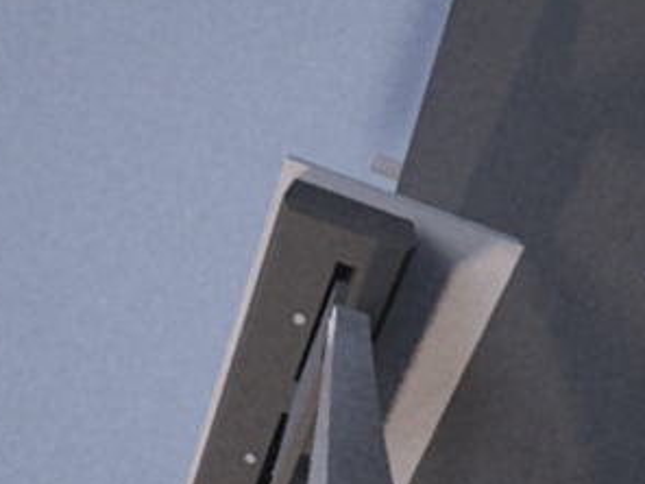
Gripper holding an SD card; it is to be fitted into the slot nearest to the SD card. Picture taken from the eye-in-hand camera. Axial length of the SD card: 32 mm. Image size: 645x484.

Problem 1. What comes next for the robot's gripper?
It's lined up and straight, so guide it straight in.
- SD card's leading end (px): x=320, y=341
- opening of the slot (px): x=324, y=327
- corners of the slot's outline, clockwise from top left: x=336, y=260, x=358, y=268, x=312, y=387, x=292, y=381
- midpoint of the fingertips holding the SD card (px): x=319, y=390
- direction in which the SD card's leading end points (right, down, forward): [0.06, -0.42, 0.91]
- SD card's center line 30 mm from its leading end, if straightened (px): x=301, y=429
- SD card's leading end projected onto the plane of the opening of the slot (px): x=323, y=326
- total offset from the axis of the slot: 0.0 mm
